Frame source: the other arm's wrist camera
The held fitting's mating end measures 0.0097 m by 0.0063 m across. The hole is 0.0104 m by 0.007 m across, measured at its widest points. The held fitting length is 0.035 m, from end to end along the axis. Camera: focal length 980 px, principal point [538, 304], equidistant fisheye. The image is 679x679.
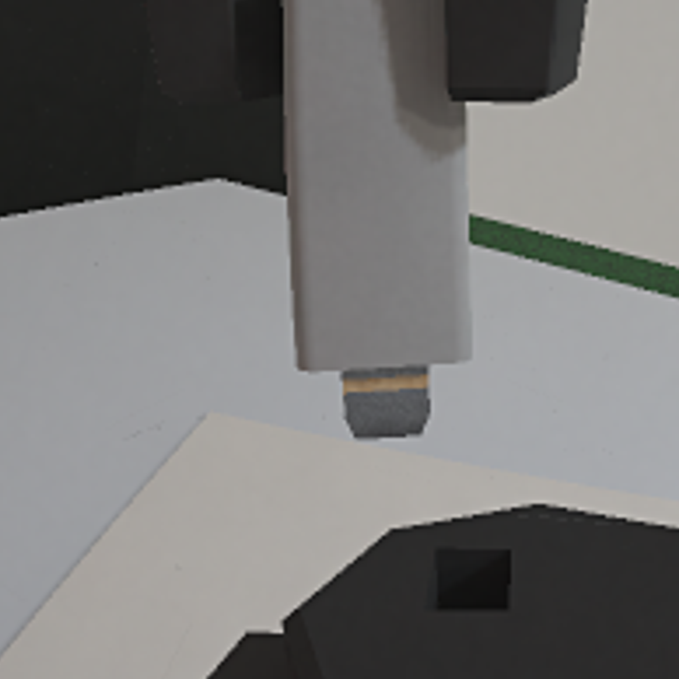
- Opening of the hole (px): [470, 578]
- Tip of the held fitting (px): [384, 420]
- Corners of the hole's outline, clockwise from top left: [435, 548], [511, 549], [508, 611], [423, 609]
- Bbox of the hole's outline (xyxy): [423, 548, 511, 611]
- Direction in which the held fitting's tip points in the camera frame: [0.00, 0.97, 0.24]
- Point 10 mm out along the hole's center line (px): [466, 474]
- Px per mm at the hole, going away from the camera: 6.0
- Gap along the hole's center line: 15.4 mm
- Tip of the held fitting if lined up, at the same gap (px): [464, 413]
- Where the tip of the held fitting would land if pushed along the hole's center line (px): [395, 586]
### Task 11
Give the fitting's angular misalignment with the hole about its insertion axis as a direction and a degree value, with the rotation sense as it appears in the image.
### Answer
anticlockwise 12 deg
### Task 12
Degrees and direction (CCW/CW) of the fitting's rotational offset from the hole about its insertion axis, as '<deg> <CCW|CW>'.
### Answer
12 CCW
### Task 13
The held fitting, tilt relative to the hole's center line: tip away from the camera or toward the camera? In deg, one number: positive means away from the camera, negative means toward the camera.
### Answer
-2
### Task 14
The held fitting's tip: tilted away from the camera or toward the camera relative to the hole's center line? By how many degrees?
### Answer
Toward, 2 degrees
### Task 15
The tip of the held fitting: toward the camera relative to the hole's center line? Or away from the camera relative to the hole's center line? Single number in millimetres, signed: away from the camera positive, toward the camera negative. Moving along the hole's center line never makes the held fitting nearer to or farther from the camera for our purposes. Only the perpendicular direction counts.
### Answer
-0.8
